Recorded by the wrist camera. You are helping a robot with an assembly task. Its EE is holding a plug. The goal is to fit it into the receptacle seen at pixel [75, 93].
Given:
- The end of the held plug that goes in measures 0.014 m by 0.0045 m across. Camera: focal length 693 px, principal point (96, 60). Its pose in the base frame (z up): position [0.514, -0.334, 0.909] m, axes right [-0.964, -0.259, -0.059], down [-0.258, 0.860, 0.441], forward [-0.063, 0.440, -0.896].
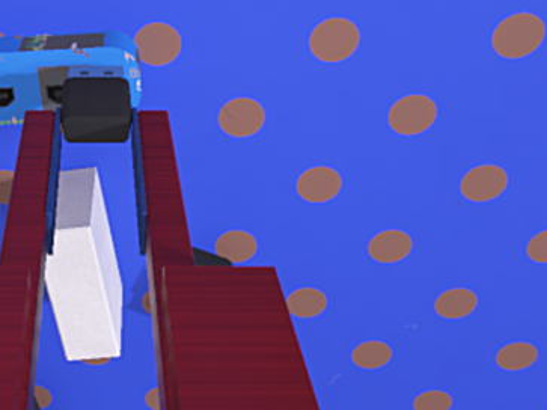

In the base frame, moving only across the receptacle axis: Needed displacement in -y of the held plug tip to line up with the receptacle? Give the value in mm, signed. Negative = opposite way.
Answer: -7.9
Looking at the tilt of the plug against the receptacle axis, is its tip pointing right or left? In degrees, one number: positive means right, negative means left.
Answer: -4
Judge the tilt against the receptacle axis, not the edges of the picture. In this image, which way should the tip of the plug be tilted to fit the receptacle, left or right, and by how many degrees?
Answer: Right, 4 degrees
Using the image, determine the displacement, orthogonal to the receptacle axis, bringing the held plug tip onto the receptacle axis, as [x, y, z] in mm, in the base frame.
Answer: [3.7, 7.9, 0.0]
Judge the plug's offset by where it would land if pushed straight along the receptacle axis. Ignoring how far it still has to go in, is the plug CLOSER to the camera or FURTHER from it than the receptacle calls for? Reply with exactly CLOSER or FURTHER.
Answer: CLOSER
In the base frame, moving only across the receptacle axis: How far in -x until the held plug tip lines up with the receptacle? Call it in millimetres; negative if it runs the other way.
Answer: -3.7
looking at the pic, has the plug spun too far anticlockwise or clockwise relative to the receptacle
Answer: clockwise
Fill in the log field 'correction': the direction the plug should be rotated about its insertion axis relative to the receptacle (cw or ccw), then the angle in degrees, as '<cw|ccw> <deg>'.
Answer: ccw 5
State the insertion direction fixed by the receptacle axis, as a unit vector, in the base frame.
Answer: [0.00, 0.00, -1.00]
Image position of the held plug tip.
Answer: (96, 72)
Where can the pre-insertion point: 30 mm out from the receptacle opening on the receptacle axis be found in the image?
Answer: (64, 157)
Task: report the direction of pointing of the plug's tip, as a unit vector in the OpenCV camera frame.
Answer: [0.00, -0.46, 0.89]
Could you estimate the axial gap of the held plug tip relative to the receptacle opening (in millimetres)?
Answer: 0.6
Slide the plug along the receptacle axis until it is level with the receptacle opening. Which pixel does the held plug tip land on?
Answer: (96, 71)
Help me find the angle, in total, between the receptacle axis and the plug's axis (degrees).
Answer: 4
